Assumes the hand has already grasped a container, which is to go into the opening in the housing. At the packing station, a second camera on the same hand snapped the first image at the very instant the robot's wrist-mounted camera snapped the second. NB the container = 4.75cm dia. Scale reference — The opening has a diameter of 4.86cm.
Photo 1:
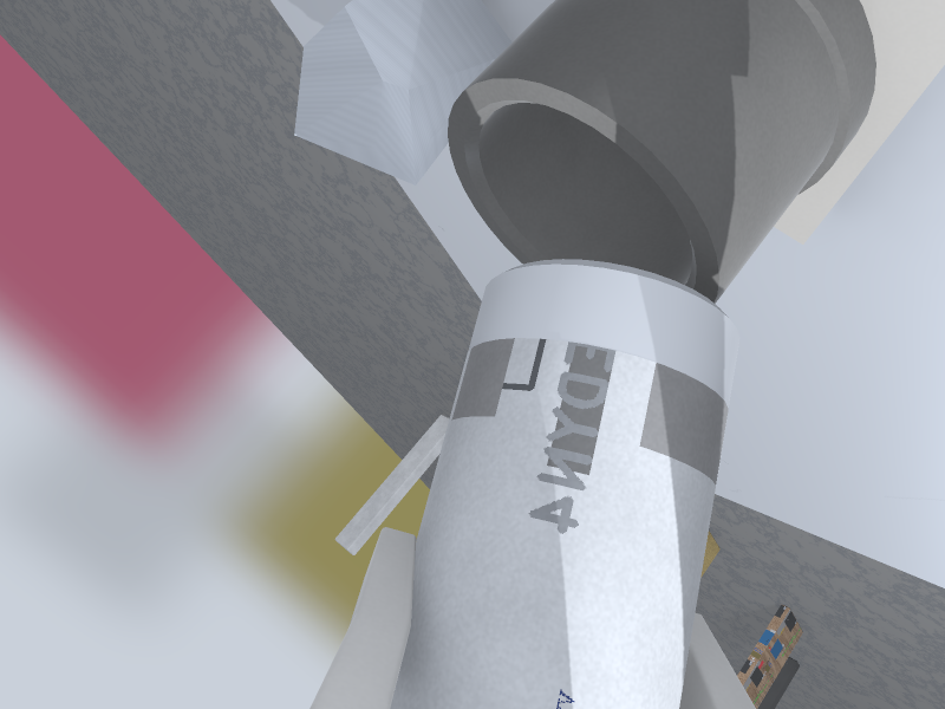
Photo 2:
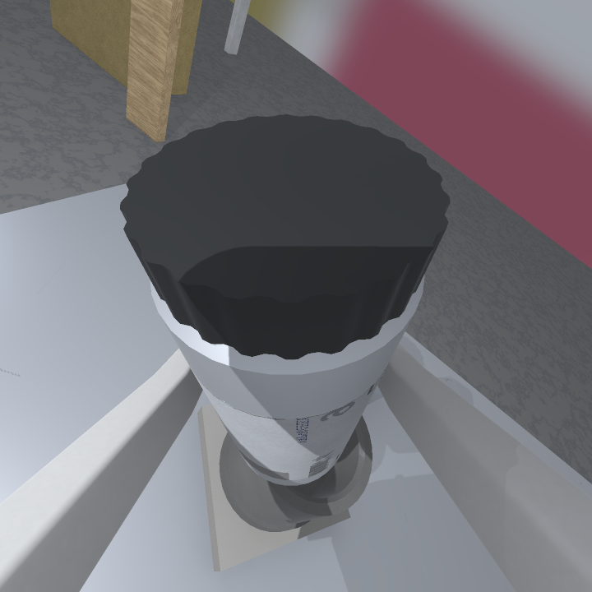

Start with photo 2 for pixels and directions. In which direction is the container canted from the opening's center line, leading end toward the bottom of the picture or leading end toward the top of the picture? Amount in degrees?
Down, 12 degrees
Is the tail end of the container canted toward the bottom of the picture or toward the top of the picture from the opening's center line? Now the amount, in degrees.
Up, 12 degrees
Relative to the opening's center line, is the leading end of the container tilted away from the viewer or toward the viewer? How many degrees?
Away, 22 degrees
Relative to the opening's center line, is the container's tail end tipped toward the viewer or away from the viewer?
Toward
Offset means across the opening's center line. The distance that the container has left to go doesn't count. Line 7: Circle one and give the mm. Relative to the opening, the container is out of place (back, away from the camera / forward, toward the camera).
Forward, toward the camera, 13.3 mm
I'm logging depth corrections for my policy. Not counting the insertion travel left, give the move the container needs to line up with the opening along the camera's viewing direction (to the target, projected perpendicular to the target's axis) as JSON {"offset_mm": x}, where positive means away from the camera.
{"offset_mm": 13.3}
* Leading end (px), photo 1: [609, 313]
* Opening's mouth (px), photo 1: [572, 217]
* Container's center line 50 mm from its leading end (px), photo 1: [550, 582]
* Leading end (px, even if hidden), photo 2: [291, 422]
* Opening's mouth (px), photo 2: [316, 435]
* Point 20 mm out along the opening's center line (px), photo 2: [338, 421]
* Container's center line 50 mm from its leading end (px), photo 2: [290, 370]
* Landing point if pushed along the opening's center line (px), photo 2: [283, 428]
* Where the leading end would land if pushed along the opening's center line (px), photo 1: [636, 279]
